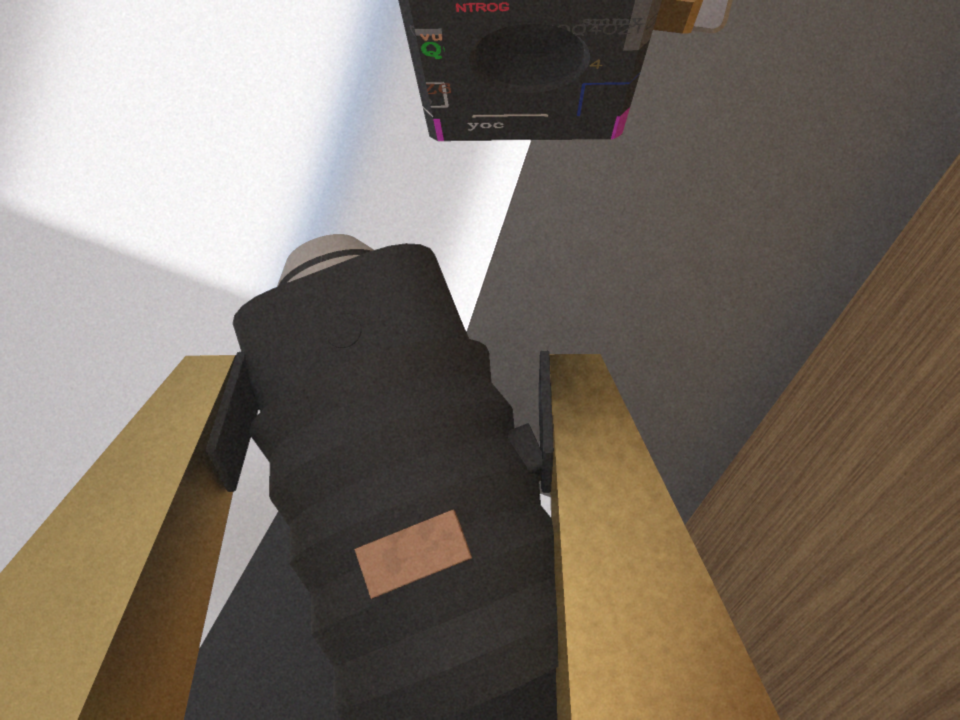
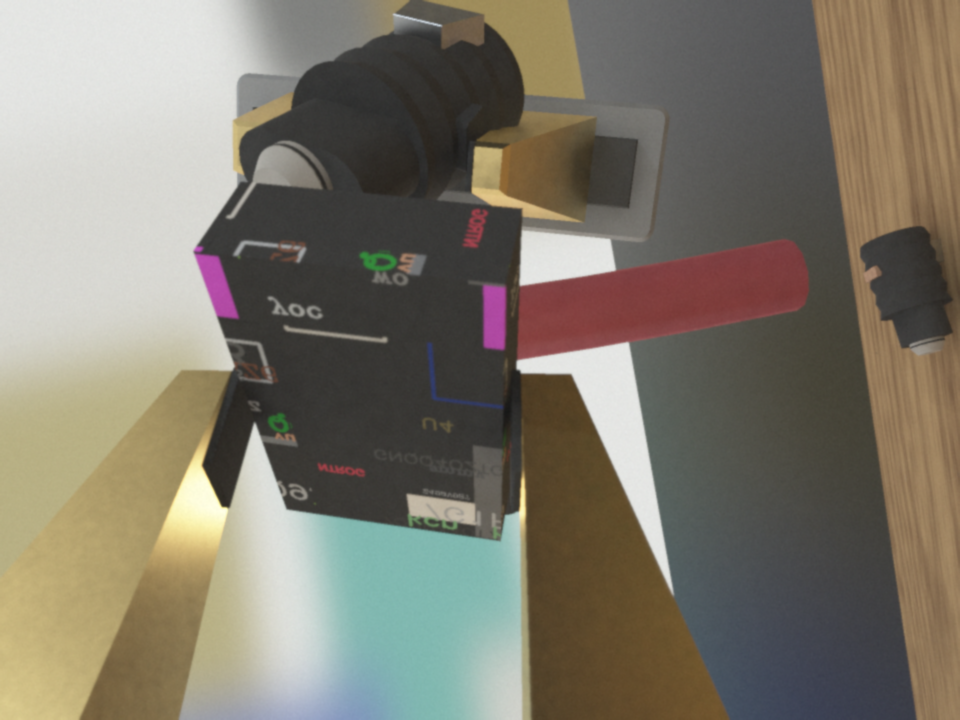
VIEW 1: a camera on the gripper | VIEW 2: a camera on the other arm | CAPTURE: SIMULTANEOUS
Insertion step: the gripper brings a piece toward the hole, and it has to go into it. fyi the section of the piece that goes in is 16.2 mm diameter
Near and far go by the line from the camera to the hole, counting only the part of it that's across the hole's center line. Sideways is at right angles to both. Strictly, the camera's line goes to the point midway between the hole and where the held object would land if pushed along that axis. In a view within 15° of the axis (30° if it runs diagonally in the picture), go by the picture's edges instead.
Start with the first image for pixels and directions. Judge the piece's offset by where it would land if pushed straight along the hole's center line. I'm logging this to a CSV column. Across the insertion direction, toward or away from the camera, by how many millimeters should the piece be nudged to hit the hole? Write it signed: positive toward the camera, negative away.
6
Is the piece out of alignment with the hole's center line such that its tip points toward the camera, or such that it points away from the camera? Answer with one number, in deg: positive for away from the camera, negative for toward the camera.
9
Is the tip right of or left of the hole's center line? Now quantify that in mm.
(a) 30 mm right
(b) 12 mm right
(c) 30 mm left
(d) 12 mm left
c
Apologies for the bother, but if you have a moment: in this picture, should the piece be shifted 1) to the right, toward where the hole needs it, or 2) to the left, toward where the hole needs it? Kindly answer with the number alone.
1
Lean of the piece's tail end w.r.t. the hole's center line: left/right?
Right
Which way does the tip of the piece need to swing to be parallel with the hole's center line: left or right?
Right
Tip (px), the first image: (323, 255)
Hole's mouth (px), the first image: (529, 61)
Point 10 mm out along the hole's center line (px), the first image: (529, 122)
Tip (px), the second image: (276, 197)
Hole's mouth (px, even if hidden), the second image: (402, 340)
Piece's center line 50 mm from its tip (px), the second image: (433, 104)
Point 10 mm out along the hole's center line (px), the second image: (417, 296)
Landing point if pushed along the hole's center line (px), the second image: (208, 308)
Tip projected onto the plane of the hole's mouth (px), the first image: (331, 71)
